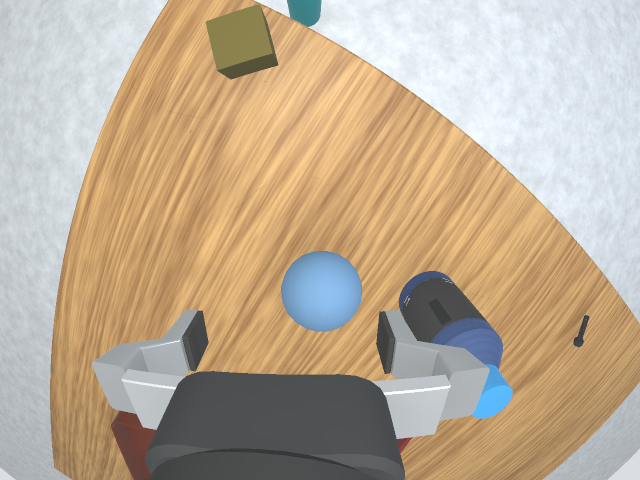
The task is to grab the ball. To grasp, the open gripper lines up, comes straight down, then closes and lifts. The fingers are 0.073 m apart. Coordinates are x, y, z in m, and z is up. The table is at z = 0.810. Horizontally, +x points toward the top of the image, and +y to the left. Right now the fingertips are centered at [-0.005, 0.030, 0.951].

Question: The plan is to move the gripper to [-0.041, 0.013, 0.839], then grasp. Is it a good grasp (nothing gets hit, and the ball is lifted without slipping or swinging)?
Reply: Yes

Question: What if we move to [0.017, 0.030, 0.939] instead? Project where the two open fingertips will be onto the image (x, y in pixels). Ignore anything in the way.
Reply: [206, 267] and [376, 267]

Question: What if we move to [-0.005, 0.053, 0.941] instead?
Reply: [167, 311] and [322, 315]

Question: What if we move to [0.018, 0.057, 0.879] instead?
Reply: [194, 229] and [312, 228]

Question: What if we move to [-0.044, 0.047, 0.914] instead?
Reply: [206, 345] and [330, 348]

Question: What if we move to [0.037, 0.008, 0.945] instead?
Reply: [250, 227] and [435, 226]

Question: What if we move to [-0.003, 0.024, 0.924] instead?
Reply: [231, 293] and [378, 293]

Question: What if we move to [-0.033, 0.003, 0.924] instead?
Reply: [278, 343] and [413, 340]

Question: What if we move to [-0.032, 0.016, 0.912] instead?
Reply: [256, 329] and [385, 328]
